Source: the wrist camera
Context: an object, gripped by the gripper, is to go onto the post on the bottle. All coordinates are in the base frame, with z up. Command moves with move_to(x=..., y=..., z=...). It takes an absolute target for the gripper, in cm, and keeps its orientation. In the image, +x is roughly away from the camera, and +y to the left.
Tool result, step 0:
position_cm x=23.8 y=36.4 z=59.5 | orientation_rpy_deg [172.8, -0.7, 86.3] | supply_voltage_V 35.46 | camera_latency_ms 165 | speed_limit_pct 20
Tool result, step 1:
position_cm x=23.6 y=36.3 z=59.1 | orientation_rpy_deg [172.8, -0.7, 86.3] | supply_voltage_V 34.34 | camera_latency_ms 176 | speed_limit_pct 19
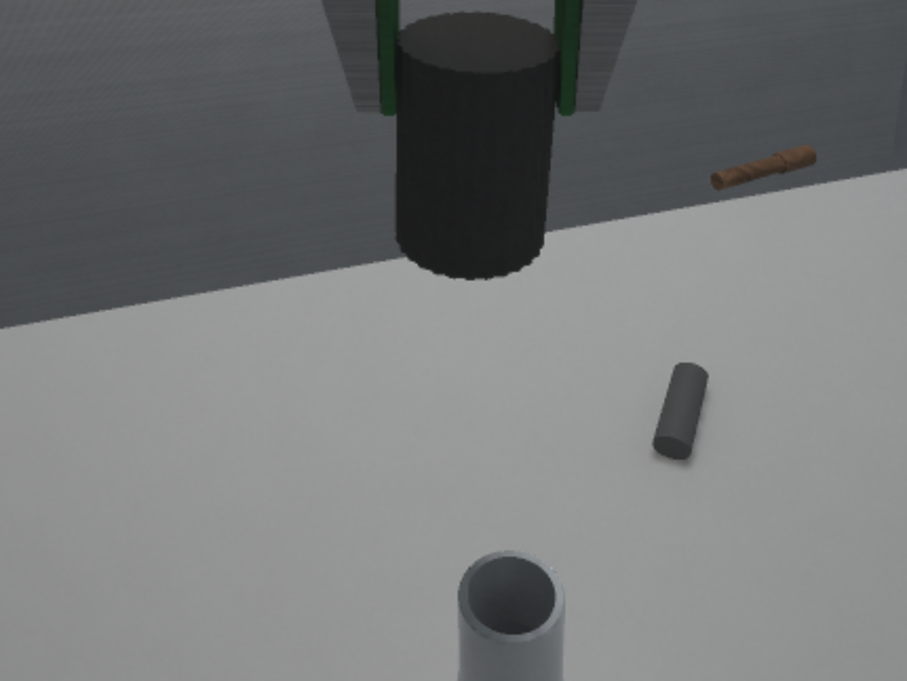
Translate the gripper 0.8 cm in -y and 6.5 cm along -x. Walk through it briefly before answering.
Now at x=23.6 y=36.3 z=59.1
Move by x=-6.5 y=-0.8 z=0.0
x: 23.6 - 6.5 = 17.1
y: 36.3 - 0.8 = 35.5
z: 59.1 + 0.0 = 59.1
Answer: move_to(x=17.1, y=35.5, z=59.1)
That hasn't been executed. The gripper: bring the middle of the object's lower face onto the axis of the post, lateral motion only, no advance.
move_to(x=21.4, y=35.9, z=59.1)
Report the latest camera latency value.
176 ms
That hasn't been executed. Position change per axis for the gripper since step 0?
x=-0.2 y=-0.1 z=-0.4
